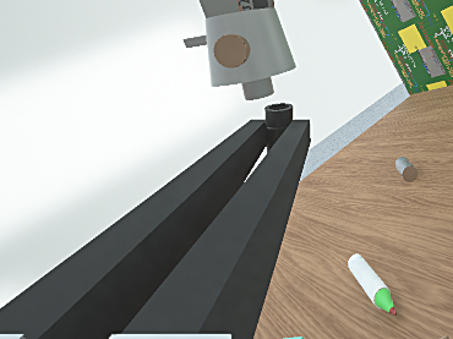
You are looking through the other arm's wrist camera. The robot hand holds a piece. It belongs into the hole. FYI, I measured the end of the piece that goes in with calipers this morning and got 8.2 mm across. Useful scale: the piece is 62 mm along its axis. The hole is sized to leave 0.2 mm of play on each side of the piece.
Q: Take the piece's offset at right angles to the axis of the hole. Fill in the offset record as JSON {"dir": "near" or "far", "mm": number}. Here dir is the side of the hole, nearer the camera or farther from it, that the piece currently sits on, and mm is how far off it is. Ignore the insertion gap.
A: {"dir": "near", "mm": 49.7}

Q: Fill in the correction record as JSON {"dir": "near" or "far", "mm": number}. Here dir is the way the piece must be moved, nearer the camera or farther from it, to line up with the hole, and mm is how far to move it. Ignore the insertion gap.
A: {"dir": "far", "mm": 49.7}

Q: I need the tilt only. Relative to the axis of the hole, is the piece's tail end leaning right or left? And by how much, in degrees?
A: Left, 9°

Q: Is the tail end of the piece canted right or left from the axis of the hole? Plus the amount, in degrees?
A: Left, 9°

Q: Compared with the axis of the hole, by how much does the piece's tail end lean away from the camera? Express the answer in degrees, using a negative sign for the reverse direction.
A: 5

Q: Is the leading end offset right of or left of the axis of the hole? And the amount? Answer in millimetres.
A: Left, 6.1 mm

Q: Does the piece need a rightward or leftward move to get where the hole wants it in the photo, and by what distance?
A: Rightward, 6.1 mm

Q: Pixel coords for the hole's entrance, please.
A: (278, 106)

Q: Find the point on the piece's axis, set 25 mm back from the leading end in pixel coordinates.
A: (240, 9)

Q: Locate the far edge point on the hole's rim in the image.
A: (278, 104)

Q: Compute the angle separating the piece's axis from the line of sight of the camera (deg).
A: 80°

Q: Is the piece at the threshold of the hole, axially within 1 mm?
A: No

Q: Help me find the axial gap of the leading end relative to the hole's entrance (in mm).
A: 18.3 mm

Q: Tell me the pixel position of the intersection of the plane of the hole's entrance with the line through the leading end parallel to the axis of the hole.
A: (262, 157)

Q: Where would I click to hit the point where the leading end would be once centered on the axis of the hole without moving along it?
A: (277, 65)
